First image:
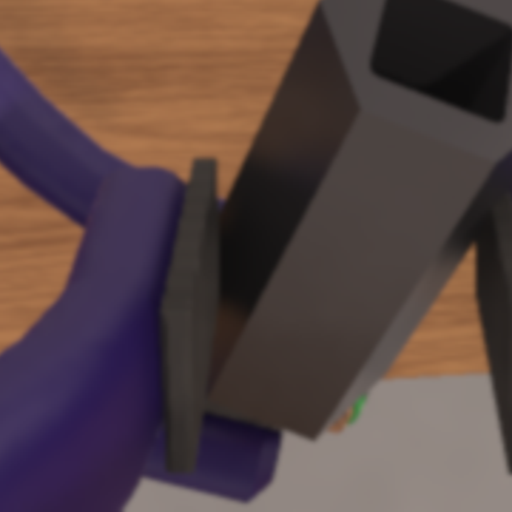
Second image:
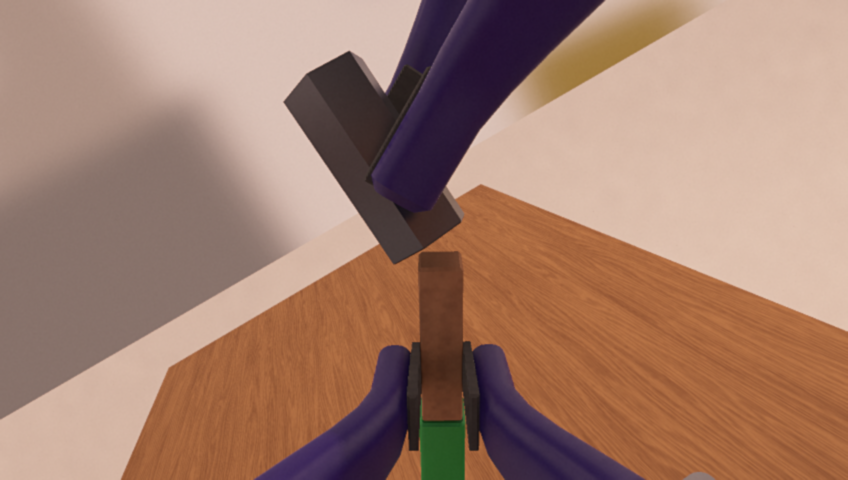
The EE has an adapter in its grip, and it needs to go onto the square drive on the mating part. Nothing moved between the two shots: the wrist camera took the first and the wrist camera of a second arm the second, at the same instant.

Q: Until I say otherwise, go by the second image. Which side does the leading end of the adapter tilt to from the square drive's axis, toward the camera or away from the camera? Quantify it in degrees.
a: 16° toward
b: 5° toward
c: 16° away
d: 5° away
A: a
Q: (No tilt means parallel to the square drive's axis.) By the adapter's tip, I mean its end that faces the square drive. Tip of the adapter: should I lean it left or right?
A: Left.
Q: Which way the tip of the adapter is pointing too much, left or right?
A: It points too much to the right.
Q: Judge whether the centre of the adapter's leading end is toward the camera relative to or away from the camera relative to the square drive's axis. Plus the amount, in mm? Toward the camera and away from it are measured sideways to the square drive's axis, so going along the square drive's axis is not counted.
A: 2.0 mm toward
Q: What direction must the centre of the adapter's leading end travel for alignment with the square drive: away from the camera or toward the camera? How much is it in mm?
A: 2.0 mm away
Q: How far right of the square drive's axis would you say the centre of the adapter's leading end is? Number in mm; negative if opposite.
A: -2.0
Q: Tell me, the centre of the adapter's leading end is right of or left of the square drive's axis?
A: Left
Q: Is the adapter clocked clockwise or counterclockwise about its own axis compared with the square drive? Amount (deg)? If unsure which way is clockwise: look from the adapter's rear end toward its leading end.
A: 4° clockwise
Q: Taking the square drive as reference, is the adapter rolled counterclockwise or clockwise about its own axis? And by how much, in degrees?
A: 4° clockwise
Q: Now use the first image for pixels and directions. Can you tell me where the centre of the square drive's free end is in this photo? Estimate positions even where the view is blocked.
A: (302, 366)
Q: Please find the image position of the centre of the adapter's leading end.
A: (282, 336)
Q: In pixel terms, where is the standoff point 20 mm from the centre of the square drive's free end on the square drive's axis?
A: (288, 365)
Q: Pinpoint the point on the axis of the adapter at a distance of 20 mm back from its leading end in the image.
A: (357, 203)
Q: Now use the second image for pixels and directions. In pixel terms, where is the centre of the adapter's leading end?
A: (430, 239)
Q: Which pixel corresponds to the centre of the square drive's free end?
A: (440, 259)
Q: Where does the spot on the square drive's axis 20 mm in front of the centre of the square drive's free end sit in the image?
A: (439, 167)
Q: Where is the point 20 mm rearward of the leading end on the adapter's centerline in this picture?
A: (376, 158)
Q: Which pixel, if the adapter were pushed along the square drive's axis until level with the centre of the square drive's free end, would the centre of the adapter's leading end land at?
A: (431, 263)
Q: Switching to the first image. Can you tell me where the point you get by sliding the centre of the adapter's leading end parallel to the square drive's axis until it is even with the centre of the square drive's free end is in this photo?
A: (286, 338)
